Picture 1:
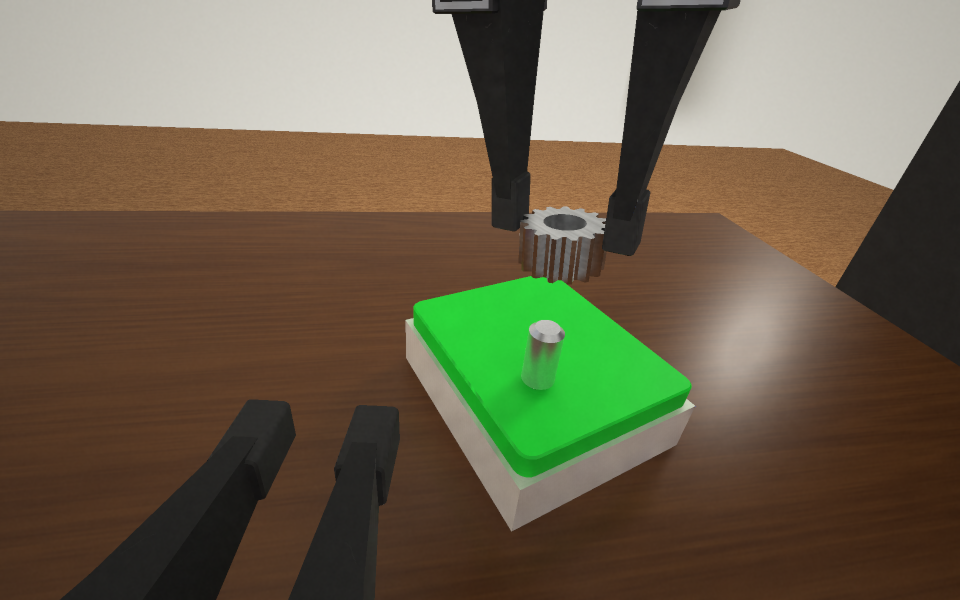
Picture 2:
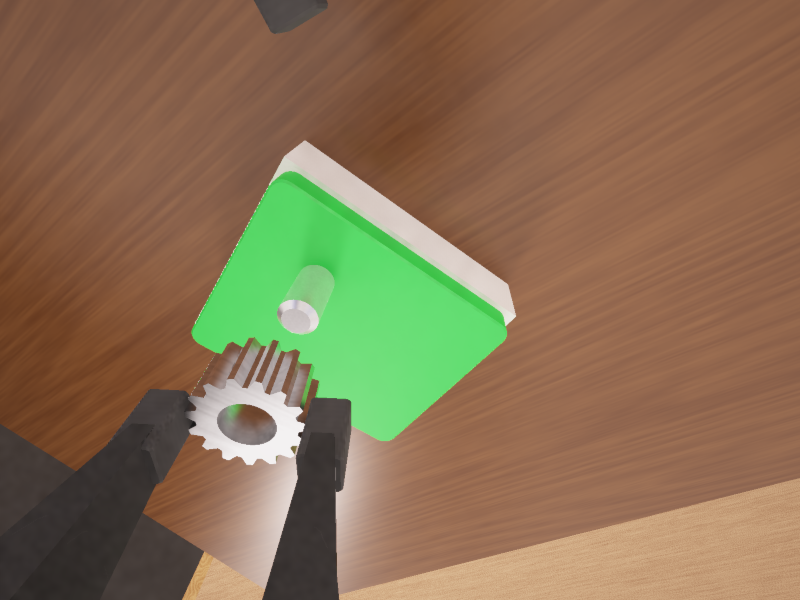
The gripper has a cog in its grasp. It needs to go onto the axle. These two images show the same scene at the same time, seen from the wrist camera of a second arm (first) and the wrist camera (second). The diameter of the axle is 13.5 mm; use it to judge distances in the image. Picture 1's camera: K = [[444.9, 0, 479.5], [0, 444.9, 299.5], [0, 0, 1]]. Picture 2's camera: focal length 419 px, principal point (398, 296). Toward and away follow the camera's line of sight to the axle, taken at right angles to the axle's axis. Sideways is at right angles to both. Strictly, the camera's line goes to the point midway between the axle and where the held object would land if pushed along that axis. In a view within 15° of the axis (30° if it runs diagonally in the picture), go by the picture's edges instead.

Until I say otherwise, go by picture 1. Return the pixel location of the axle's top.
(547, 327)
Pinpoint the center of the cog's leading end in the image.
(560, 263)
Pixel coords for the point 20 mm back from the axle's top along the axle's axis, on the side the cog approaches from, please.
(557, 281)
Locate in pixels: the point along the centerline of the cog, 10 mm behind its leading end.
(563, 236)
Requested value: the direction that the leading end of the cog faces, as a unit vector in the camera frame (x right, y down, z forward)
[0.01, 0.85, 0.53]
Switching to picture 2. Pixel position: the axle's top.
(295, 321)
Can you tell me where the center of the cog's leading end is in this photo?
(265, 380)
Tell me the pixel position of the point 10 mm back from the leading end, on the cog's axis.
(253, 409)
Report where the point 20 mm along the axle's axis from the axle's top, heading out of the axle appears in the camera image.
(274, 363)
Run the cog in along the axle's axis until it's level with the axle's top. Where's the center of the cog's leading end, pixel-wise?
(295, 321)
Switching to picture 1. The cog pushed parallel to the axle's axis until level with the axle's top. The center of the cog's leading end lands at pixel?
(547, 327)
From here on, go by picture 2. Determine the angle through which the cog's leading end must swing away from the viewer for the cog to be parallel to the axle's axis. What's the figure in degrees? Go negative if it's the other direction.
-3.1
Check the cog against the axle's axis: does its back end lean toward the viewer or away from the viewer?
toward
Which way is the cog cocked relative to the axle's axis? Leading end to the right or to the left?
left
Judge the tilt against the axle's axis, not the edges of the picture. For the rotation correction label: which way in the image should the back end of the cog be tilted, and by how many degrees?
Left, 3.7°
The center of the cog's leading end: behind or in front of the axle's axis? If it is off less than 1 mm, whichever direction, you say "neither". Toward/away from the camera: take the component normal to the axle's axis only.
neither
